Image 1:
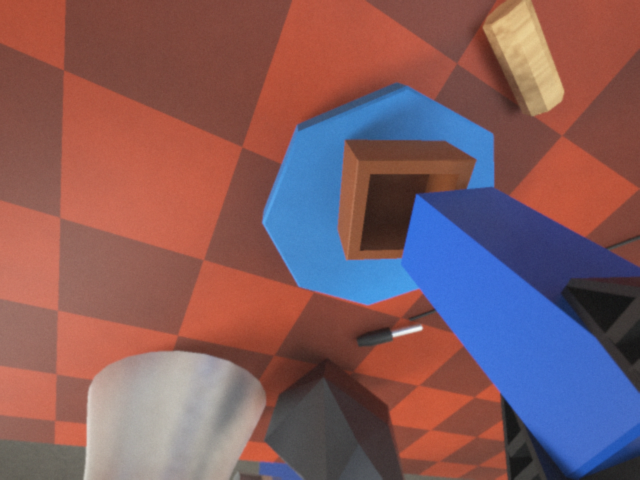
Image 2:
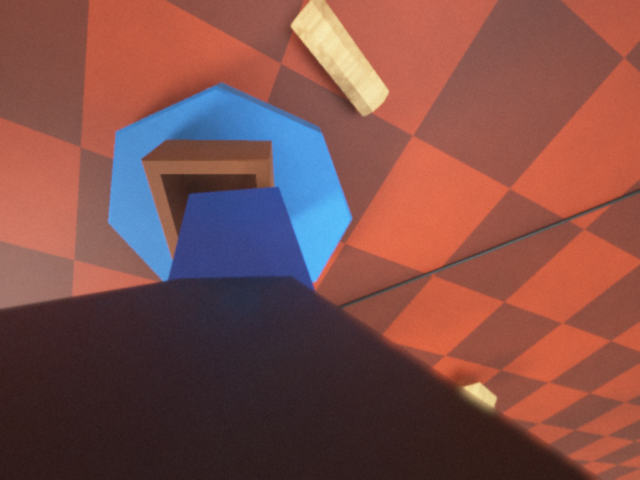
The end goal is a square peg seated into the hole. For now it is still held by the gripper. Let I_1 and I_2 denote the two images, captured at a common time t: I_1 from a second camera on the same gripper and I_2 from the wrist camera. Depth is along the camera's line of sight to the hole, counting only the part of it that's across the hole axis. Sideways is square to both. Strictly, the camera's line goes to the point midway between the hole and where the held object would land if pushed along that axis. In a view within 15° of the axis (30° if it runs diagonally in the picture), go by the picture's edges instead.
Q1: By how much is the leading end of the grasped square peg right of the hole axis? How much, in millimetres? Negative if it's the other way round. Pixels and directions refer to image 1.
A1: +6.2
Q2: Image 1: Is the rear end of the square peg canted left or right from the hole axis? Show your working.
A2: Tip at x=442, y=225
30 mm back along its center line: x=525, y=296
If it were straight, that would be at x=505, y=298
The difference has a component of 17.2 px right
At about 5.17 px/mm, that's 17.2 / 5.17 = 3.3 mm
Its rear end leans asin(3.3 / 30) = 6° that way, so its tip points left
Final answer: right
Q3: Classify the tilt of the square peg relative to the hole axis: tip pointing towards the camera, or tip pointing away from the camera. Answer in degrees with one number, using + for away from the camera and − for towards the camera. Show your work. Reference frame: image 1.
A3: Tip at x=442, y=225
30 mm back along its center line: x=525, y=296
If it were straight, that would be at x=505, y=298
The difference has a component of 9.4 px away from the camera
At about 2.85 px/mm, that's 9.4 / 2.85 = 3.3 mm
Its rear end leans asin(3.3 / 30) = 6° that way, so its tip points towards the camera
Final answer: -6
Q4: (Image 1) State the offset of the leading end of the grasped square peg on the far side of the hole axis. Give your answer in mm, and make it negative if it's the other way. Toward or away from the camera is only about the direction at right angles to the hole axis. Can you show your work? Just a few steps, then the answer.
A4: Image 1: tip at x=442, y=225, hole at x=406, y=214
Image 2: tip at x=241, y=225, hole at x=216, y=214
Let g be the gap along the axis, d the offset away from image 1's camera, and s the offset to the right in image 1
s ≈ 6.2 mm
In image 1 it looks 8.7 mm out along the axis: 0.59 g + 0.81 d - 0.05 s = 8.7
In image 2 it looks 7.5 mm across the axis (right is positive): 0.94 d + 0.33 s = 7.5
Solving: g = 7.3 mm, d = 5.8 mm
Final answer: +5.8
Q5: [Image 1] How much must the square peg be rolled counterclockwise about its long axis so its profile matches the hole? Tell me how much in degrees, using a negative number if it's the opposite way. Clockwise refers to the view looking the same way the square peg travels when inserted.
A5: -1
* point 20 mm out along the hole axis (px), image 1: x=432, y=252
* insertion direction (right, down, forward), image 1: [-0.09, -0.56, 0.82]
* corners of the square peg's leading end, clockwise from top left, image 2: x=193, y=195, x=275, y=188, x=280, y=251, x=209, y=260
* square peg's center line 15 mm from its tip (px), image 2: x=243, y=255
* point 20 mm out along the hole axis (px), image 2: x=201, y=252
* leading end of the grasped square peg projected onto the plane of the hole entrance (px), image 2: x=243, y=214
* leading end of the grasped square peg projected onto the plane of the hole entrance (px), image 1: x=432, y=214
